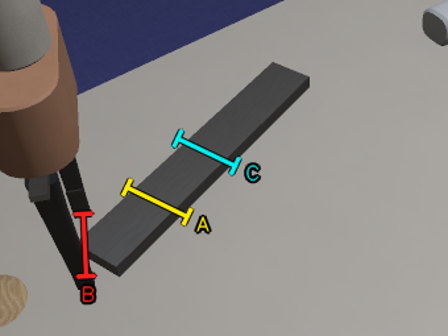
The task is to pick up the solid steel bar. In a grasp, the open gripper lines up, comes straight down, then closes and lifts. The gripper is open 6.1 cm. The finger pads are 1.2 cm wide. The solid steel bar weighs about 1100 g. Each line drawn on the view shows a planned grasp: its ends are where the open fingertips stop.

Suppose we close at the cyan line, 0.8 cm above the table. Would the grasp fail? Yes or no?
No
